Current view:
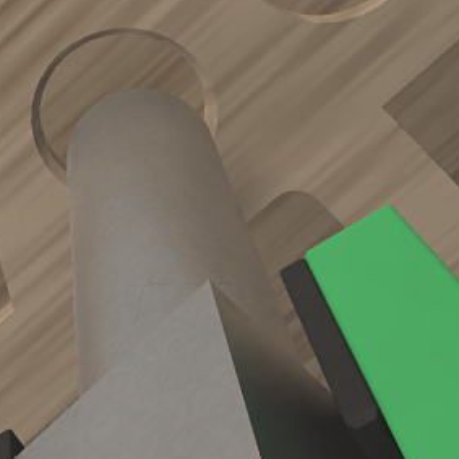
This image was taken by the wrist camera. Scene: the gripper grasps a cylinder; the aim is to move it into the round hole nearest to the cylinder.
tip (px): (141, 159)
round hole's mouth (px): (124, 117)
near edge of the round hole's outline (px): (105, 38)
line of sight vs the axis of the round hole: 21.0°
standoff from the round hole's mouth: 9.5 mm
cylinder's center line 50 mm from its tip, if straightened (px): (191, 363)
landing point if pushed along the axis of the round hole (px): (134, 133)
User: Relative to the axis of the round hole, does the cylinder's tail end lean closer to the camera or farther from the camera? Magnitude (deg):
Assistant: closer, 1.2°
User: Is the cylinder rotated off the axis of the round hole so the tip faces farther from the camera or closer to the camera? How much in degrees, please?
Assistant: farther, 1.2°
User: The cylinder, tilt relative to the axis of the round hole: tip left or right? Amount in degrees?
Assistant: right, 0.6°
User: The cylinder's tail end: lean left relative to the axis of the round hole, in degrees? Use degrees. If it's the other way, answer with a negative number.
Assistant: +0.6
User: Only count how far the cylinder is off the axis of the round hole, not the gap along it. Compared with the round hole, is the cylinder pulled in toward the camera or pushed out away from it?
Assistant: Pushed out
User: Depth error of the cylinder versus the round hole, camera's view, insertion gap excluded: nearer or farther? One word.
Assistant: farther
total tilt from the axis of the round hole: 1.4°
